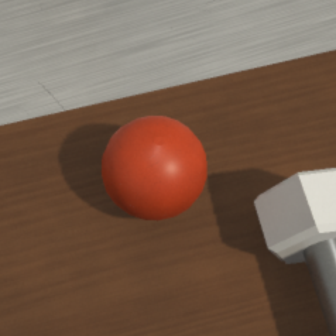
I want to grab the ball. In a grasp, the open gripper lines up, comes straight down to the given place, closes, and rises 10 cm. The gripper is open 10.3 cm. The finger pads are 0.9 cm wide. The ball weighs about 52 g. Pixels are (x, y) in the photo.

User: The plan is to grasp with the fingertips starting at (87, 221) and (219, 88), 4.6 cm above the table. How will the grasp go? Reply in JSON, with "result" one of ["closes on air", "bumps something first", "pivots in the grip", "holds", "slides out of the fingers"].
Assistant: {"result": "slides out of the fingers"}
